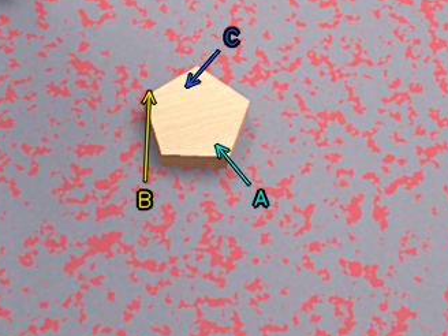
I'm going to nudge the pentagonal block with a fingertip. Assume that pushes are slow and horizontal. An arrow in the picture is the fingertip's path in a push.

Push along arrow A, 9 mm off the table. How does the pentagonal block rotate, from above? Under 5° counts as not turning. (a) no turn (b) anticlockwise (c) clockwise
a

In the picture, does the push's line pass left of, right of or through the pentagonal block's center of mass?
Through it

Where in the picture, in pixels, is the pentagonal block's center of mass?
[195, 121]
